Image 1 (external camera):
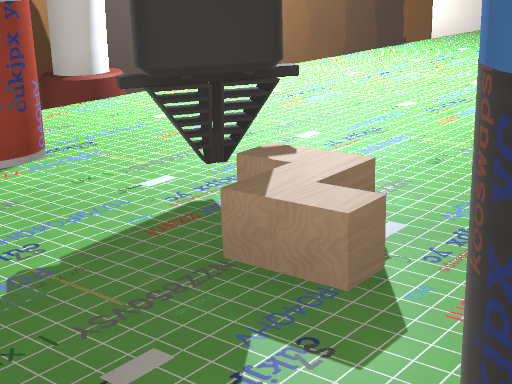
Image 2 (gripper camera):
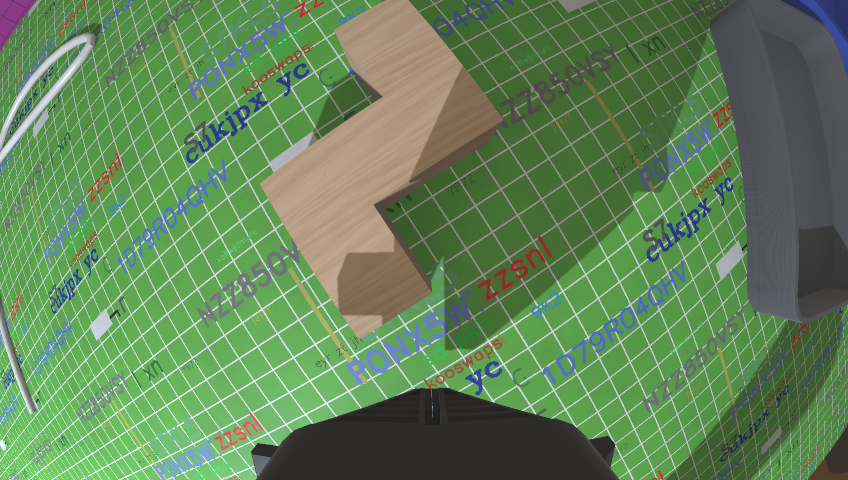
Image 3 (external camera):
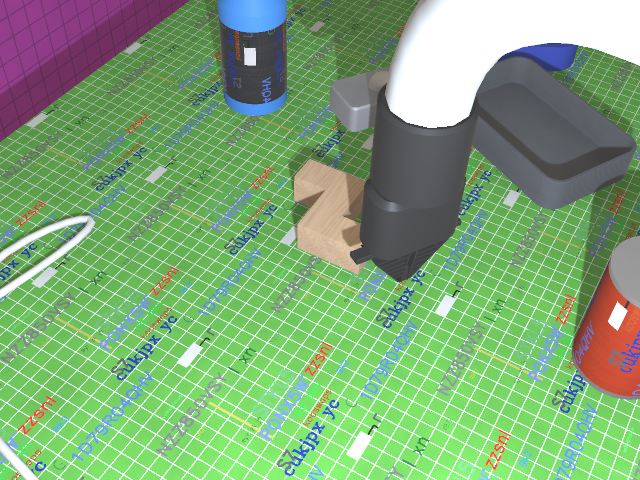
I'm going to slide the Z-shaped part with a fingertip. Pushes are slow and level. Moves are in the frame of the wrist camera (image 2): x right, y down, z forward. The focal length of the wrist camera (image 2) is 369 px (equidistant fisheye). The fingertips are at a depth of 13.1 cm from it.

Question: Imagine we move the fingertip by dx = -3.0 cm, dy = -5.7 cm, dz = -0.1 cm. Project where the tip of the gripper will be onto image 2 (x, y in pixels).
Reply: [347, 252]

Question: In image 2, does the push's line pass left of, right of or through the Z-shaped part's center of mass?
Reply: Left of it

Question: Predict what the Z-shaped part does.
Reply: It slides, and turns clockwise by about 20° (seen from above).
